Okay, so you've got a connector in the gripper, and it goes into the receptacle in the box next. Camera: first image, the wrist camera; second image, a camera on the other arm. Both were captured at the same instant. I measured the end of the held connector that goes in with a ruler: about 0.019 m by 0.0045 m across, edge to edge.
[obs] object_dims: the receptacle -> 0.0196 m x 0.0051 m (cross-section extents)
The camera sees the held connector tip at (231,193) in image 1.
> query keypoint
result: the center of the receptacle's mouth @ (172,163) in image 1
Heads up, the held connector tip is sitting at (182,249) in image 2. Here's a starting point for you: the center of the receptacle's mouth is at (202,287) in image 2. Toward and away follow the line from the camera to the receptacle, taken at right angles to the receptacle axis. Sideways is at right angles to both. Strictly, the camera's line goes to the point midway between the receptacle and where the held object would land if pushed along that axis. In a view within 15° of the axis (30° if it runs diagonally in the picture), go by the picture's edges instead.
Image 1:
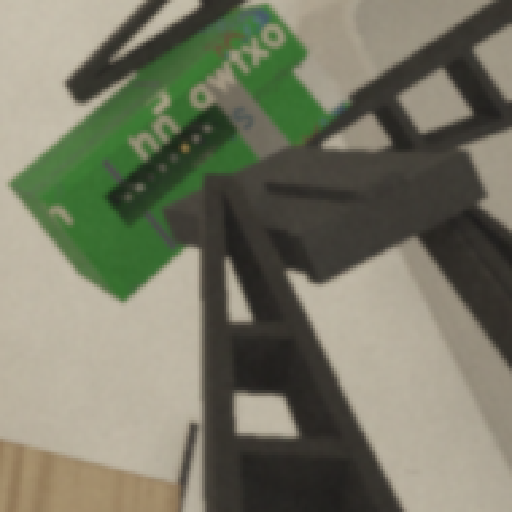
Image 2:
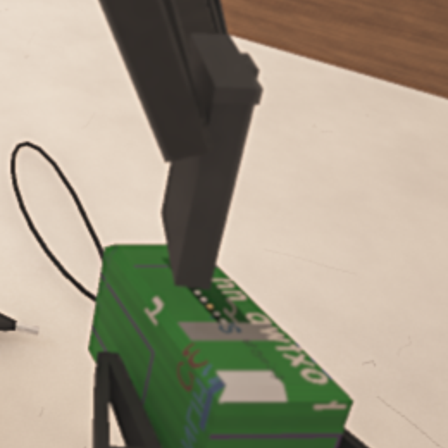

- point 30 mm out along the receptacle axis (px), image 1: (275,183)
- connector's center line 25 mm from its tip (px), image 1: (365,211)
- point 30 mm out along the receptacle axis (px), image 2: (246,98)
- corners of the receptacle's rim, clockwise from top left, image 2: (160,257), (189,257), (253,323), (218,323)
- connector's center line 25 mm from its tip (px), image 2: (216,91)
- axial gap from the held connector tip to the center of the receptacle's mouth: 7.4 mm
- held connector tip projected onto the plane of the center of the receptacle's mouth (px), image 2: (173,293)
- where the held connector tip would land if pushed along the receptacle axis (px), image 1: (208,188)

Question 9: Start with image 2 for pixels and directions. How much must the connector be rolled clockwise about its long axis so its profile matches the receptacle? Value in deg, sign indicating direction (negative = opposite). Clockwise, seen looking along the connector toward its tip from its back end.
-16.3

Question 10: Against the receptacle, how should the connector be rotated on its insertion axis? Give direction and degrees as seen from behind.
Anticlockwise 16.3°

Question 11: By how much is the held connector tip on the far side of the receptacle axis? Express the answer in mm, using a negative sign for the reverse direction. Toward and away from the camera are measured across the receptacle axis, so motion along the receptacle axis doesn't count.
-4.1

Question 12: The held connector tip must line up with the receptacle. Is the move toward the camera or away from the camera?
away

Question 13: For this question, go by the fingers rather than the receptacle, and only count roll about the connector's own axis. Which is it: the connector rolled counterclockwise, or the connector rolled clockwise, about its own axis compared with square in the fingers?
counterclockwise

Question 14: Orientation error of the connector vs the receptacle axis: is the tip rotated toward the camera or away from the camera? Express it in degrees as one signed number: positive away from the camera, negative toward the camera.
8.2

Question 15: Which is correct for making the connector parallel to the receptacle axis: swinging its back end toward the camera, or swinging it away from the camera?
away

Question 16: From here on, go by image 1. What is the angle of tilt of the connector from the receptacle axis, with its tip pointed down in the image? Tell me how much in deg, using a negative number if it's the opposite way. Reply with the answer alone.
2.9

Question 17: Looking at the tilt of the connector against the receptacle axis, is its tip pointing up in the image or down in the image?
down

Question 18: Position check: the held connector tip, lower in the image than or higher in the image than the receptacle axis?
lower
